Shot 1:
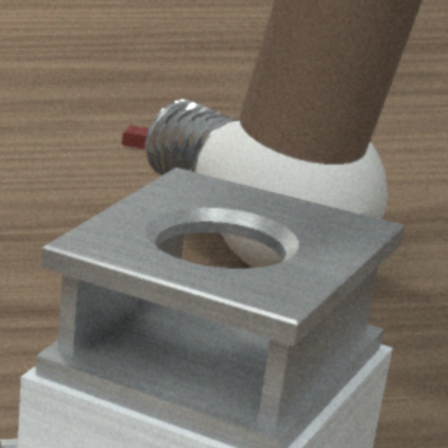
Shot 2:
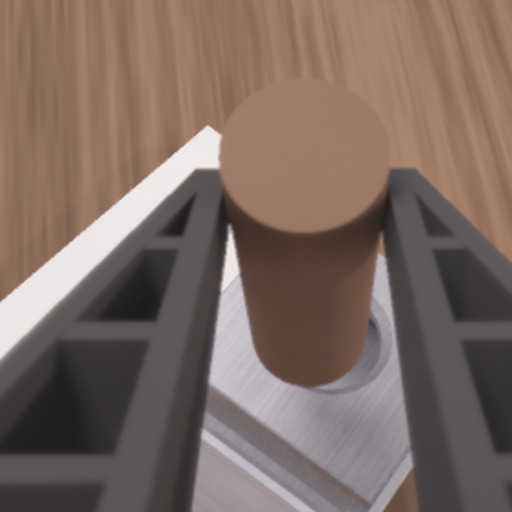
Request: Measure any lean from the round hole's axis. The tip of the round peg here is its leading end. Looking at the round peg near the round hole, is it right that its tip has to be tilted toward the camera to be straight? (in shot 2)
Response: Yes

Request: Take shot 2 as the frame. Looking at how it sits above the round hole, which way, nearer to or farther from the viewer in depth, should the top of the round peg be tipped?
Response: Away from the viewer

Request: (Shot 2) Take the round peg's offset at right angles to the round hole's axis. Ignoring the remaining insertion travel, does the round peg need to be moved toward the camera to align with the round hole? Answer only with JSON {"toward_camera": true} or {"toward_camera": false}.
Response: {"toward_camera": false}

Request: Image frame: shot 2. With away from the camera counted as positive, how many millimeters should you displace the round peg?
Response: 10.5 mm

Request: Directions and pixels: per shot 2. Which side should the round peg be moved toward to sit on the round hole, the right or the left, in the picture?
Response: right

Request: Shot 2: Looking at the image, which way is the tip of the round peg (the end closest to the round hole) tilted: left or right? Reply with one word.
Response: right

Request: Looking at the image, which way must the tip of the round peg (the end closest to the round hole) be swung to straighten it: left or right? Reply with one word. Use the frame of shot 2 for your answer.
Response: left

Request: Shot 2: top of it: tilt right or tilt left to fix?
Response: right
